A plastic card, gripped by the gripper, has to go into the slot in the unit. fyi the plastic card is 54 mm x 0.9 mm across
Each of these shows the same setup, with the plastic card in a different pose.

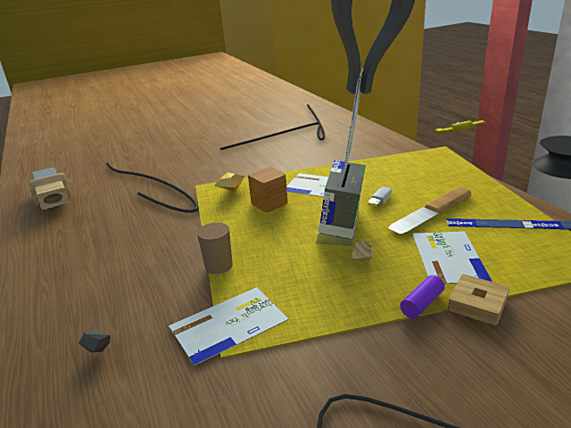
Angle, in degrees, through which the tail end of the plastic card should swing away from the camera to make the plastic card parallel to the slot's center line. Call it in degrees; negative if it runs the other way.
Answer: 0
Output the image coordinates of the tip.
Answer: [347, 159]

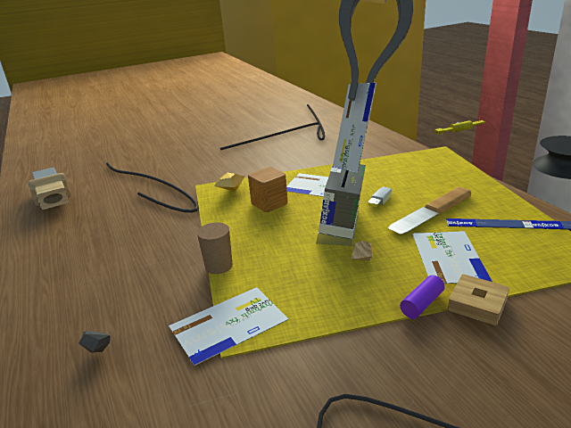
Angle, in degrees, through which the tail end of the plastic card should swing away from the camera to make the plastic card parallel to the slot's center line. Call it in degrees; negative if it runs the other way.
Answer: -22
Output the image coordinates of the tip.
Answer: [344, 169]

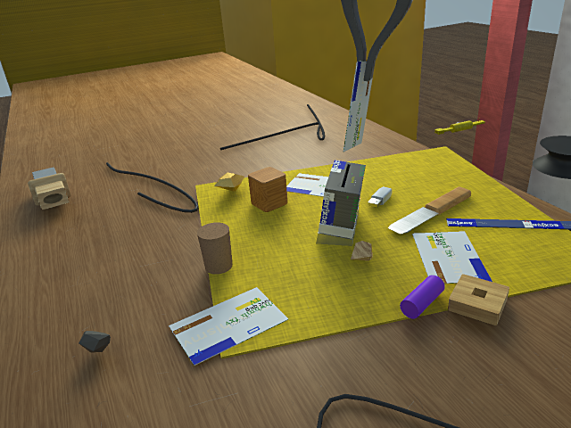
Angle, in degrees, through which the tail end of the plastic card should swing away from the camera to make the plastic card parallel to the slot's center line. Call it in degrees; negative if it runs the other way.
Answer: -10
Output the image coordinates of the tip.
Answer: [352, 147]
